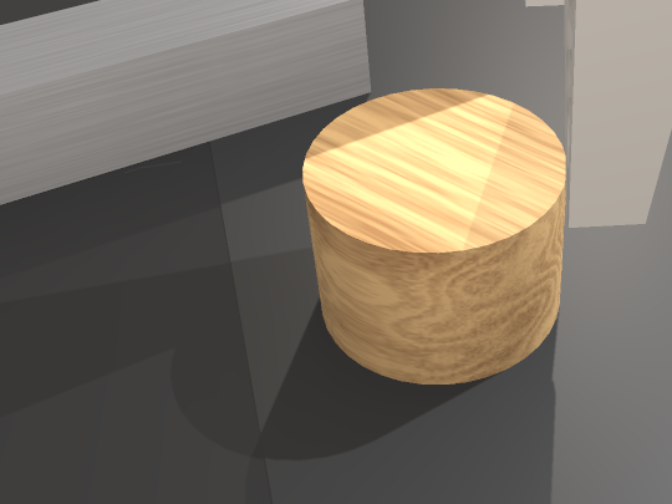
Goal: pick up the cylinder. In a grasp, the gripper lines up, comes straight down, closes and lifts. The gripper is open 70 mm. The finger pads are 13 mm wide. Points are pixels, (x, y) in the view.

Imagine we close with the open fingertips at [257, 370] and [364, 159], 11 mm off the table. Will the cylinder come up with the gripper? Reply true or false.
false
